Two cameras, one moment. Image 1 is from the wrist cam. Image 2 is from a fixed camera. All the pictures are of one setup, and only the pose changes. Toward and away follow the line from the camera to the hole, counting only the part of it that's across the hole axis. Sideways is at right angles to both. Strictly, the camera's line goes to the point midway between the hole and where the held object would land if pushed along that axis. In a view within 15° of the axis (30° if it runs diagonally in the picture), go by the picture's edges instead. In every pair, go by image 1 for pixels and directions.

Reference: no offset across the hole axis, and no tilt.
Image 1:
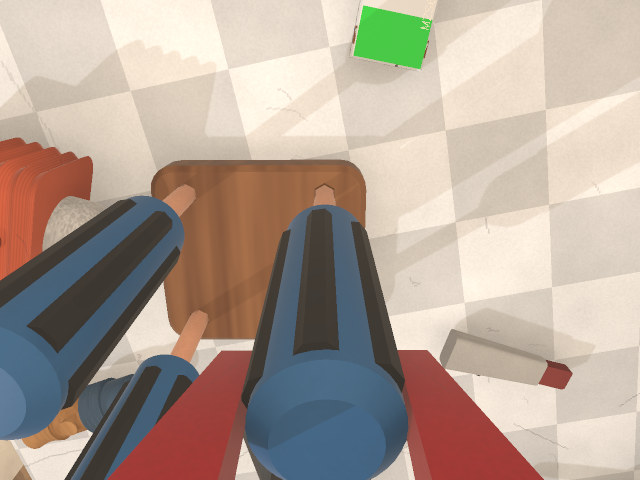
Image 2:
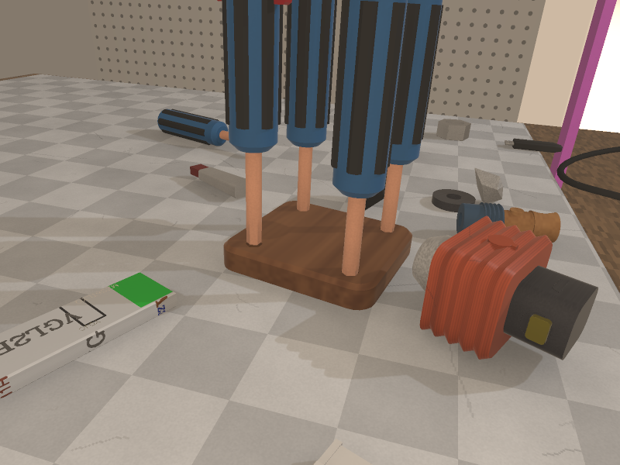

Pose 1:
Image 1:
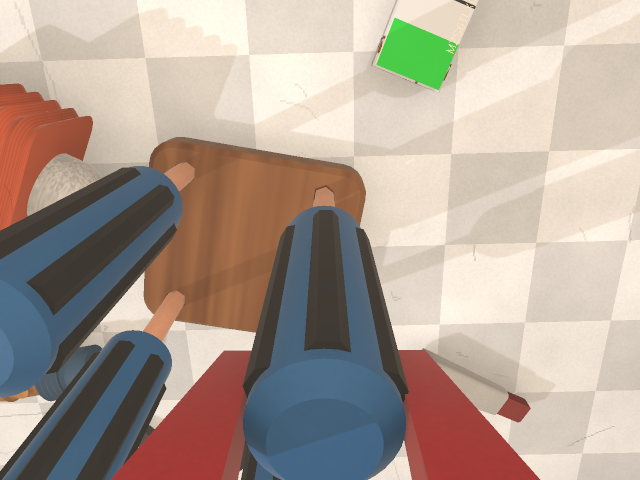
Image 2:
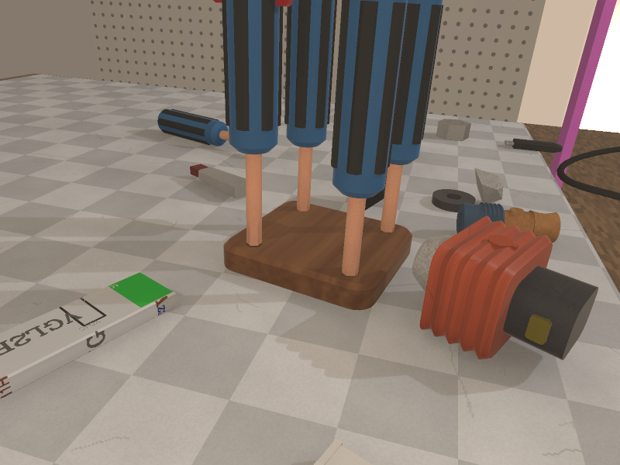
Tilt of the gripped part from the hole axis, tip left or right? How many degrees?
0.0°

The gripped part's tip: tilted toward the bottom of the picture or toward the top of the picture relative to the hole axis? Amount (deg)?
0.2° down

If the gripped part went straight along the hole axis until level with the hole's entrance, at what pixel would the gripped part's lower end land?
(324, 196)

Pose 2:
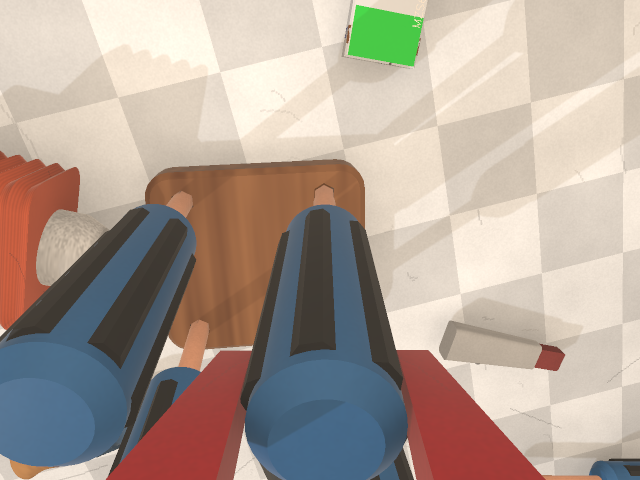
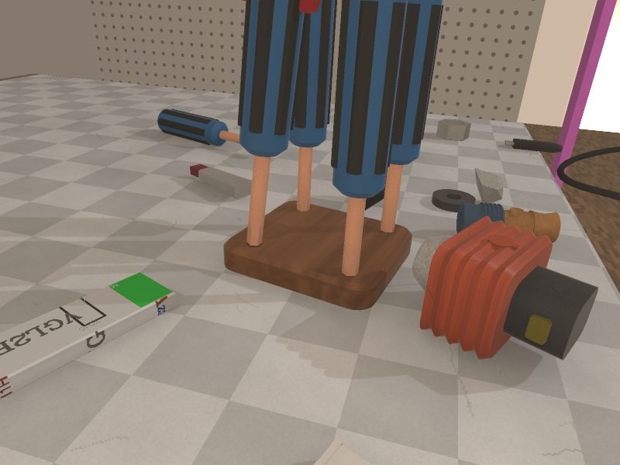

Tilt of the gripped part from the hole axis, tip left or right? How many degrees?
5.6° right

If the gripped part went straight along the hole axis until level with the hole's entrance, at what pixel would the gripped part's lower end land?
(324, 194)

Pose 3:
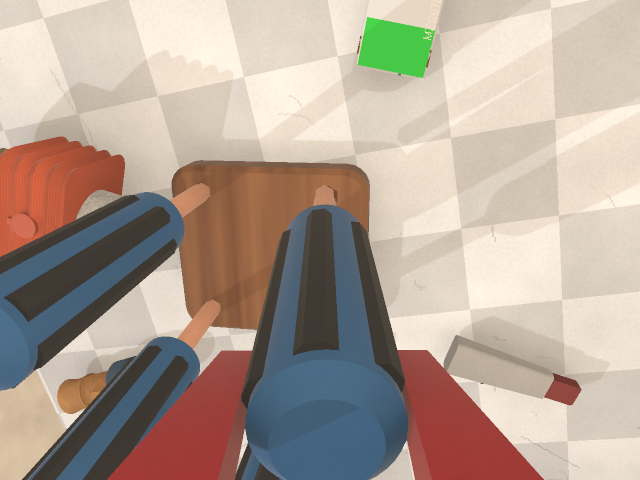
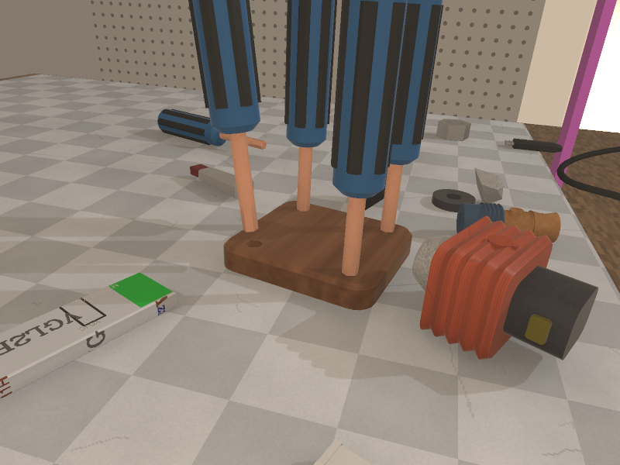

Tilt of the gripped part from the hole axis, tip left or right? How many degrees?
7.2° left

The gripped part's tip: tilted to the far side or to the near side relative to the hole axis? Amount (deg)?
3.7° to the far side

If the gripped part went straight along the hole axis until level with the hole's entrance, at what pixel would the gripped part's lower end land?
(327, 188)

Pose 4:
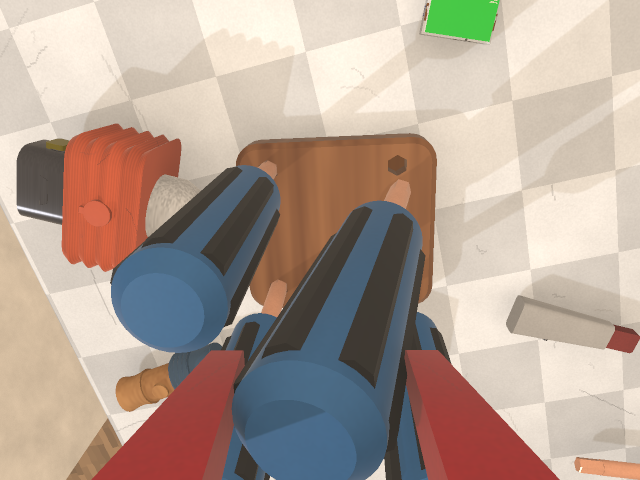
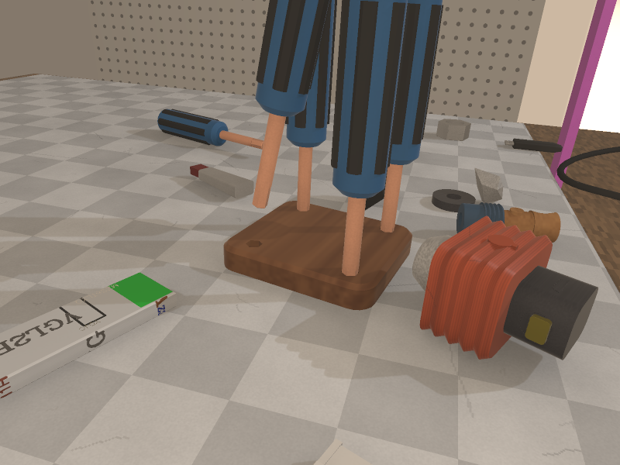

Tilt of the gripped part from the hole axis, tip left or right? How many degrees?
11.3° right

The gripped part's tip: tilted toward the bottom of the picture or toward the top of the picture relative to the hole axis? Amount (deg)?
1.3° up

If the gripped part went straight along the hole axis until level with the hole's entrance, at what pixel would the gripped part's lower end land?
(396, 176)
